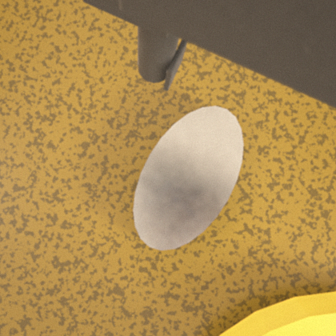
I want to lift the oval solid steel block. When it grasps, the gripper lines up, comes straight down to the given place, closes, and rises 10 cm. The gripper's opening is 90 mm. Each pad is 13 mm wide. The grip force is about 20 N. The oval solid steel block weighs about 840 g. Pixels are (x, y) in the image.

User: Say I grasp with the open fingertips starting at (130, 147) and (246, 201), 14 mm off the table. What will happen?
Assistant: It's held firmly, and lifts cleanly.
